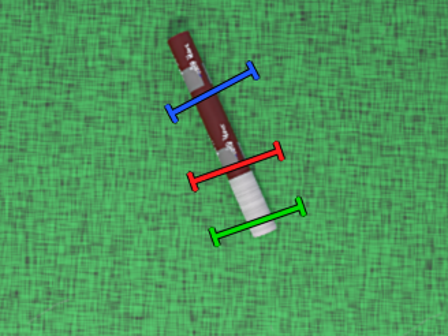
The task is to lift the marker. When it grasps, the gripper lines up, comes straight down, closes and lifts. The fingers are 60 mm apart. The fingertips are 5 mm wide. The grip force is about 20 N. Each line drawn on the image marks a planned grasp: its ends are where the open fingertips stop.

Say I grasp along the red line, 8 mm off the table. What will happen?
It's held firmly, and lifts cleanly.
